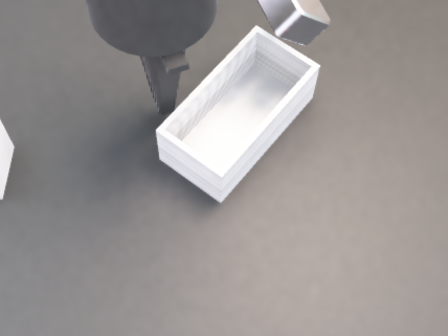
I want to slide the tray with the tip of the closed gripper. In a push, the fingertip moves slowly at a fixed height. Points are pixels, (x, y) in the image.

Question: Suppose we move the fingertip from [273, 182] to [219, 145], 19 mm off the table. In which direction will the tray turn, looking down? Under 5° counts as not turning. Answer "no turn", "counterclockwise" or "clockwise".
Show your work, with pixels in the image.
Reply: In the image, it goes mostly left.
The center of mass is at [238, 116].
The push's line passes below the center of mass.
Pushing left, below the center of mass, turns it clockwise.
Answer: clockwise
